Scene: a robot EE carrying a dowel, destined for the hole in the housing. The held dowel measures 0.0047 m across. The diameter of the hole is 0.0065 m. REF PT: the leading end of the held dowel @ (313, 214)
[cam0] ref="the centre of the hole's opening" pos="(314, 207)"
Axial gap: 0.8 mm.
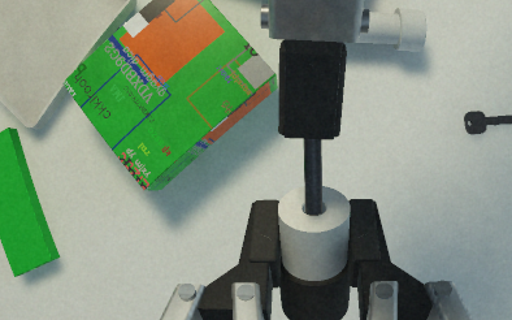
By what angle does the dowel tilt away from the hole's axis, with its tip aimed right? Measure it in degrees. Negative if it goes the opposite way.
0

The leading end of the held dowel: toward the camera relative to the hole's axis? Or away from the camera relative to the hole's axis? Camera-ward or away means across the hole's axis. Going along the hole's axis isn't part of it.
toward

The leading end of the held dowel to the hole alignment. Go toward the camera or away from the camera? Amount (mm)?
away, 3.7 mm

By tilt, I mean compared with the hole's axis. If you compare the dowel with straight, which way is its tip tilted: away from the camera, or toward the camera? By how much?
Toward the camera, 22 degrees

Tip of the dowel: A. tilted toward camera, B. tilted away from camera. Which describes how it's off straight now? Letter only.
A
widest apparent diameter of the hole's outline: 23 px
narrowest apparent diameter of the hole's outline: 15 px
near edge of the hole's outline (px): (314, 215)
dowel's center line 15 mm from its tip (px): (312, 159)
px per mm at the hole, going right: 3.6
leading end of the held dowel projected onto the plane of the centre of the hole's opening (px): (313, 216)
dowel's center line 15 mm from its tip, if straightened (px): (313, 168)
